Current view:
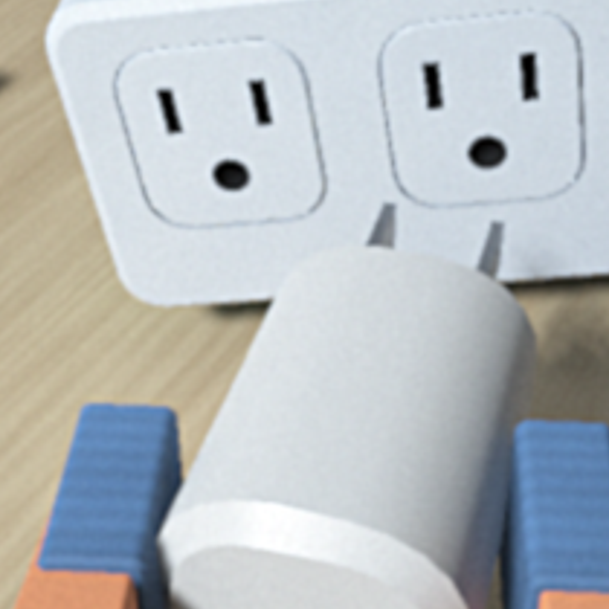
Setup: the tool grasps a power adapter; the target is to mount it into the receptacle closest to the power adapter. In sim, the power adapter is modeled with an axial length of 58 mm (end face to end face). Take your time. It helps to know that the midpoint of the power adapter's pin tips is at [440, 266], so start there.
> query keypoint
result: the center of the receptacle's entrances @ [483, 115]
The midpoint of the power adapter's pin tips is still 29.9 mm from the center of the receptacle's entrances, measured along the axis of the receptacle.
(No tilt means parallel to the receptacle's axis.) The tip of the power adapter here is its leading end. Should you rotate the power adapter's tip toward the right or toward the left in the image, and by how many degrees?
Toward the left, 12°

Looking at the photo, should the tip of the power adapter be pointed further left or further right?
It should be pointed further left.

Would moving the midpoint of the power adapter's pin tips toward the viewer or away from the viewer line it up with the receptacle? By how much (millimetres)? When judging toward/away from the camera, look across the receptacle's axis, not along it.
Toward, 3 mm

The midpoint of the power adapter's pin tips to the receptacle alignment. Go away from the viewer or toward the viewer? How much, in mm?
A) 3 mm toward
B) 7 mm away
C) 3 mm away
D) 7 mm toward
A

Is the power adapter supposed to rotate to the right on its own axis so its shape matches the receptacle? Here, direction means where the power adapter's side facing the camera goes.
No

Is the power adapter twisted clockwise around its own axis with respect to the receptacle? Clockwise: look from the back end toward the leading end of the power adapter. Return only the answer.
Yes

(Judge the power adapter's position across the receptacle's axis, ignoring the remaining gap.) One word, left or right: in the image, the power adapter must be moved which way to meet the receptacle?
right

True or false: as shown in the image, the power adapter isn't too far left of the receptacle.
False

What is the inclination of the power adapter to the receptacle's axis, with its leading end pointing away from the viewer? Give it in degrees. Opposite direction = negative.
-1
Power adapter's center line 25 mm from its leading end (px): [390, 407]
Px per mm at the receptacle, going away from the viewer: 6.5
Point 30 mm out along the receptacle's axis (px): [487, 245]
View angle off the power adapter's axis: 39°
